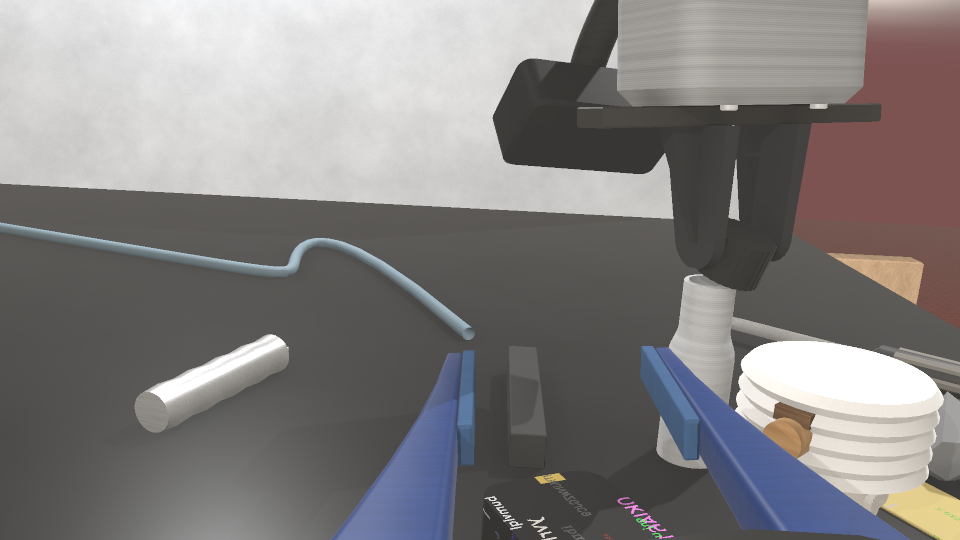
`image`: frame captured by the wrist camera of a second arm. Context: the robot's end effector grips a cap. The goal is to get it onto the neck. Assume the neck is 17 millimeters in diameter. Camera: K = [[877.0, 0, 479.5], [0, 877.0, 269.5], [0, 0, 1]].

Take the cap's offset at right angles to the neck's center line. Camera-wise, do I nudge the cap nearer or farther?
farther
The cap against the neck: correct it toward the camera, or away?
away
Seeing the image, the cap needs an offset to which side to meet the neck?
The left
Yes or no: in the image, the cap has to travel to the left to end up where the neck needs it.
Yes
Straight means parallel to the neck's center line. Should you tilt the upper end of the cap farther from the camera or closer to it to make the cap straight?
farther
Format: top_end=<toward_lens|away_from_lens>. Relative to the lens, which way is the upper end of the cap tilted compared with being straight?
top_end=toward_lens
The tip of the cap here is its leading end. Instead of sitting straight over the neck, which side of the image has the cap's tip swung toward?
Left
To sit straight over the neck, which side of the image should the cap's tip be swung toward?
Right
